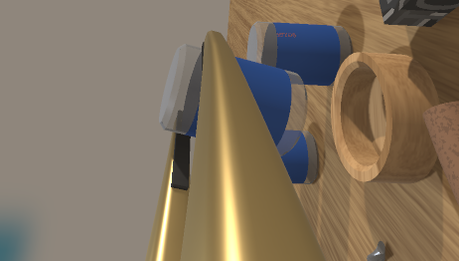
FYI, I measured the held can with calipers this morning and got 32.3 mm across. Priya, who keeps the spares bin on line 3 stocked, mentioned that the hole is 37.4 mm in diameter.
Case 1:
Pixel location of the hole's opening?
(356, 114)
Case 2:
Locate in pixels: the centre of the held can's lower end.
(289, 114)
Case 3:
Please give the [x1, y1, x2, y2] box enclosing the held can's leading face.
[273, 78, 307, 152]
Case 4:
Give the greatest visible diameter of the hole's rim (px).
100 px
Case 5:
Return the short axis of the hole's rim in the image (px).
46 px
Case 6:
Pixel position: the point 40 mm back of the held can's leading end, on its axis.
(189, 89)
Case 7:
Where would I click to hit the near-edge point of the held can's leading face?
(306, 116)
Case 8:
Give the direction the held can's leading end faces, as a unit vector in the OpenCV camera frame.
[0.96, 0.25, 0.13]
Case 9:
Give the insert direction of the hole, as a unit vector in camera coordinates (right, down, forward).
[1.00, 0.05, 0.02]
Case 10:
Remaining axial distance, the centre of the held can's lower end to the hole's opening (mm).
26 mm
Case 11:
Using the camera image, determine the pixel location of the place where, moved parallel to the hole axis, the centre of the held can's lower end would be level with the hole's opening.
(355, 117)
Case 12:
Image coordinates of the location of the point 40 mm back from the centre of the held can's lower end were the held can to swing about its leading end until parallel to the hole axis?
(185, 109)
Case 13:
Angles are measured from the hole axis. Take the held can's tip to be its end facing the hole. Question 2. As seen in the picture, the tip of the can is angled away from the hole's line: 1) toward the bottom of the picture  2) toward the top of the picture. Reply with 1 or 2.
1
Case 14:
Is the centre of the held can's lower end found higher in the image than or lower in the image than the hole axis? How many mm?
Lower, 1 mm
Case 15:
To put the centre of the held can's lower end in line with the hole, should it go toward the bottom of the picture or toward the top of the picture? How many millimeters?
Up, 1 mm
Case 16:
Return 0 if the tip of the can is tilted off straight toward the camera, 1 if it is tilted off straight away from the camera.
1
